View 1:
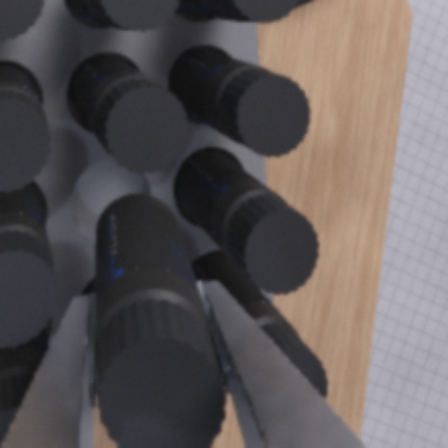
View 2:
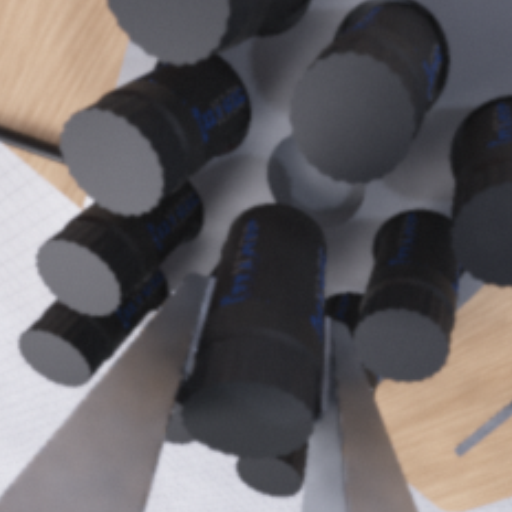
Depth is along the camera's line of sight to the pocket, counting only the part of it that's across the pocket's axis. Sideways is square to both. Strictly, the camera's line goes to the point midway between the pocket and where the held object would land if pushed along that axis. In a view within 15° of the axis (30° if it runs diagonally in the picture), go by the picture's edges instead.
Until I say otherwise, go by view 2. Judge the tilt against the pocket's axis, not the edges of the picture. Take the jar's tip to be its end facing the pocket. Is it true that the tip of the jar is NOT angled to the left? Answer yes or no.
no

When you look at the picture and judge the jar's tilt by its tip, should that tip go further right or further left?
The tip should go further right.

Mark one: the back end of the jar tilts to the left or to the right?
right

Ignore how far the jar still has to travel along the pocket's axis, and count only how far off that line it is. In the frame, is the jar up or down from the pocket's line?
It's down from the line in the frame.

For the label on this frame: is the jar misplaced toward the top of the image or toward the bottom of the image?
Bottom

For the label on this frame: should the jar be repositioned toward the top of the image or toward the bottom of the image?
Top

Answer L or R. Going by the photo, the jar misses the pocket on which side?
L

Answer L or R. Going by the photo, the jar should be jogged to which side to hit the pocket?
R

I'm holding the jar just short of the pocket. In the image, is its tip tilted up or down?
Up

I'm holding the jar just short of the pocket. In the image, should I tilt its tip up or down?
Down
